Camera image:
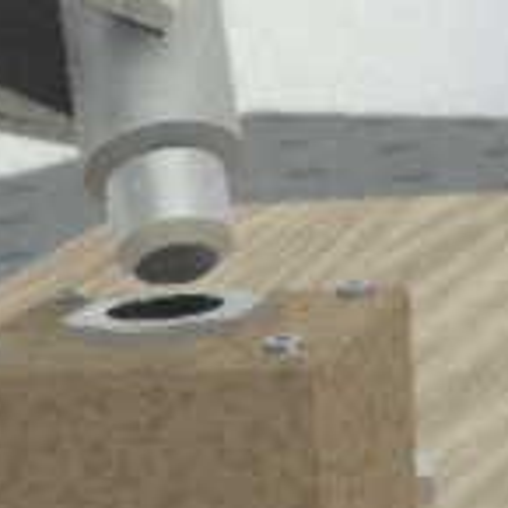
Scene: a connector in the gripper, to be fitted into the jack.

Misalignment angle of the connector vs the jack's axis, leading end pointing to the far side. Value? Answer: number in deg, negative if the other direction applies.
-39
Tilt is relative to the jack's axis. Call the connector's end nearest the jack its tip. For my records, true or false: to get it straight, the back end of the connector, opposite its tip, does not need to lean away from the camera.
True
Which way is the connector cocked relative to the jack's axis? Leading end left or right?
Right
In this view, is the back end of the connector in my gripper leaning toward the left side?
Yes
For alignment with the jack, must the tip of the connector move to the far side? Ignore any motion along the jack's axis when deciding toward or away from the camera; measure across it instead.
Yes
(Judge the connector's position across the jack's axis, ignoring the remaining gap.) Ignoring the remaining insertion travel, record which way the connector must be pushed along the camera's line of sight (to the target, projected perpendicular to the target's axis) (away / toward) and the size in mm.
Away, 4.0 mm
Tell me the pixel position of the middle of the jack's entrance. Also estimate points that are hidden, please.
(165, 308)
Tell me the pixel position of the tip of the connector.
(176, 264)
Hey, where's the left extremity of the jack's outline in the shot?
(104, 314)
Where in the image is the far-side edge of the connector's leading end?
(179, 284)
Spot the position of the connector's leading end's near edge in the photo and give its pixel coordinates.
(173, 244)
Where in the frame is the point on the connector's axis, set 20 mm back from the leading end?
(157, 123)
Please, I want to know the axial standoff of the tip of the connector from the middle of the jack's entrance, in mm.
6.0
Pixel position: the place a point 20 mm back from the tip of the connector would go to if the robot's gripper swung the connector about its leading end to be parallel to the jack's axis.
(166, 98)
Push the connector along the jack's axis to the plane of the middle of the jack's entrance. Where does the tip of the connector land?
(179, 313)
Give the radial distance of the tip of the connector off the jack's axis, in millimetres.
4.4
